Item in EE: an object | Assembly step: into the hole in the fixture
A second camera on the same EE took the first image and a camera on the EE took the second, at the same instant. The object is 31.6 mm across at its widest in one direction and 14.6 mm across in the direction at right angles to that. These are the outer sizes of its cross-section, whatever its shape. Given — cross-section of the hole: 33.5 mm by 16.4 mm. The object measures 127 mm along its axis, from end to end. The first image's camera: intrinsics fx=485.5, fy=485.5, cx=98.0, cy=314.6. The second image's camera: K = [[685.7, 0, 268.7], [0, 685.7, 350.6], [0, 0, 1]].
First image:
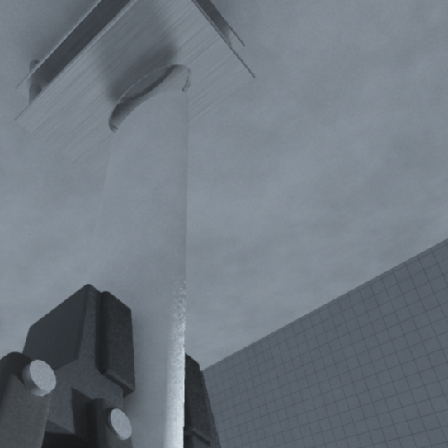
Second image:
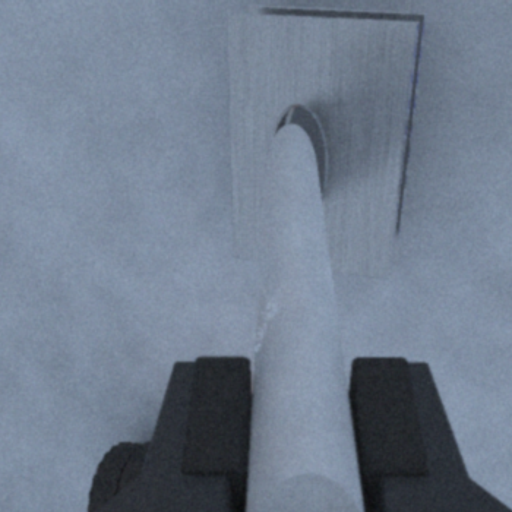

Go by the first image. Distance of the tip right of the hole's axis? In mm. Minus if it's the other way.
-1
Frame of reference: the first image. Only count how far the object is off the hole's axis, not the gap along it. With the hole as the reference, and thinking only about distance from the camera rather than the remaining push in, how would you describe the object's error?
Closer to the camera than the target
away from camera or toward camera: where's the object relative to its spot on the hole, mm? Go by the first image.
toward camera, 1 mm
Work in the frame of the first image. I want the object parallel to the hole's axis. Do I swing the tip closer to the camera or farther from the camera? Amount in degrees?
closer, 14°
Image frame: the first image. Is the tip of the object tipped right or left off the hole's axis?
right
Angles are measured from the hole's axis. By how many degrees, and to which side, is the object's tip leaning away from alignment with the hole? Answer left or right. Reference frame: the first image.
8 degrees, right
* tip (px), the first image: (149, 124)
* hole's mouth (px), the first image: (148, 101)
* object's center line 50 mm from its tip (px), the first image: (138, 215)
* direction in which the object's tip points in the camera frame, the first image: [0.13, -0.76, 0.64]
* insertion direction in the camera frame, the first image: [-0.06, -0.88, 0.47]
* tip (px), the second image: (290, 182)
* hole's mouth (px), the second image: (296, 168)
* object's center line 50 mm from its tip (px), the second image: (294, 268)
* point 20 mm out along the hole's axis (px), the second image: (277, 192)
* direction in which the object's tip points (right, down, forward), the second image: [0.01, -0.56, 0.83]
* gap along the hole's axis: 13 mm
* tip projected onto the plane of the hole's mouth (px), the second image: (302, 168)
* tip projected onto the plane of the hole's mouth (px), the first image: (145, 99)
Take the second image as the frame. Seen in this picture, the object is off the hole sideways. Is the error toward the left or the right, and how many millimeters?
Toward the right, 2 mm
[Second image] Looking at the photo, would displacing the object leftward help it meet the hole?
Yes
